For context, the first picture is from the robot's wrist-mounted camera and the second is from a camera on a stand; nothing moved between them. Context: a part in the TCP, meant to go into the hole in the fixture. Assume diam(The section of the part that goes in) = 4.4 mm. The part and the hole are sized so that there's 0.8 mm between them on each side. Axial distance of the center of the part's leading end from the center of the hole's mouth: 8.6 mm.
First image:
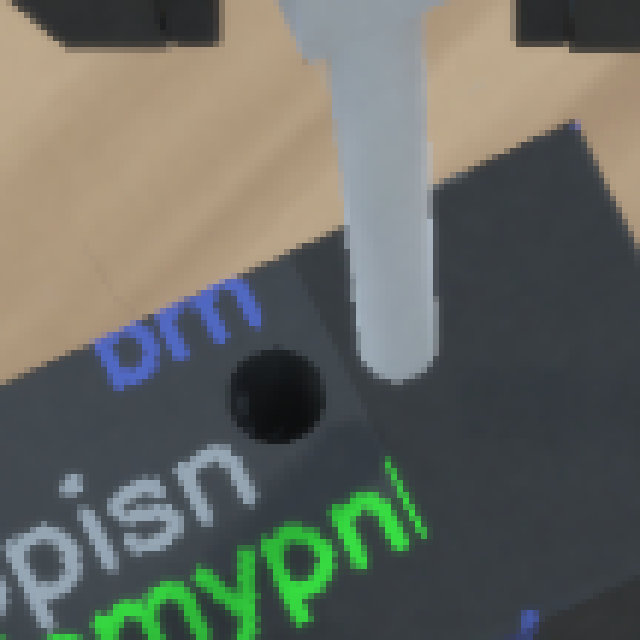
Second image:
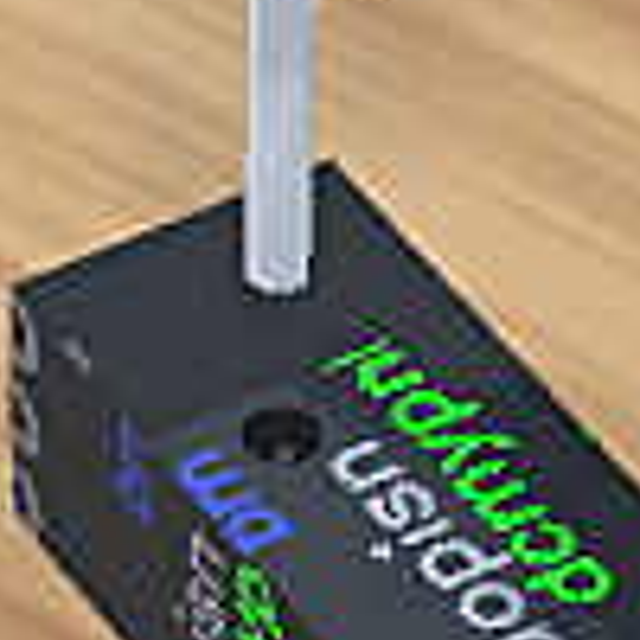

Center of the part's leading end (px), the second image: (277, 271)

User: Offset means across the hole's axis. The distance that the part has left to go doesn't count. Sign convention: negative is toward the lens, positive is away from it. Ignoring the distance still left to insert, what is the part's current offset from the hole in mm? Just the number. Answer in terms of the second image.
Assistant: 7.5

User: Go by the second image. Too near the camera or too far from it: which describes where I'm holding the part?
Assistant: Too far from it.
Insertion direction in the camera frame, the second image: [-0.04, 0.71, 0.70]
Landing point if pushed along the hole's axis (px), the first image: (401, 402)
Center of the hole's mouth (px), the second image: (282, 435)
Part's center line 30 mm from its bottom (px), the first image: (376, 71)
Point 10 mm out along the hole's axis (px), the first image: (263, 327)
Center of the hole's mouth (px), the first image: (276, 396)
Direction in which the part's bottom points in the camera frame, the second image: [-0.04, 0.71, 0.71]

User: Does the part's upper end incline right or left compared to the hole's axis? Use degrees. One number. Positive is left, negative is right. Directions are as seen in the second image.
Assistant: 0.0
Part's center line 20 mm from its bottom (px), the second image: (281, 51)
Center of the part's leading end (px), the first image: (397, 343)
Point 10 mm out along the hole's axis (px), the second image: (284, 329)
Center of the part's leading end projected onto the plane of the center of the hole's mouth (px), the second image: (275, 362)

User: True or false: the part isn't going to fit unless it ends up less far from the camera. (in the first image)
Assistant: False

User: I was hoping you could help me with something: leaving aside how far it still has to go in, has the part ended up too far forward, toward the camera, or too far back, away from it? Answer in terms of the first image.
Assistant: forward
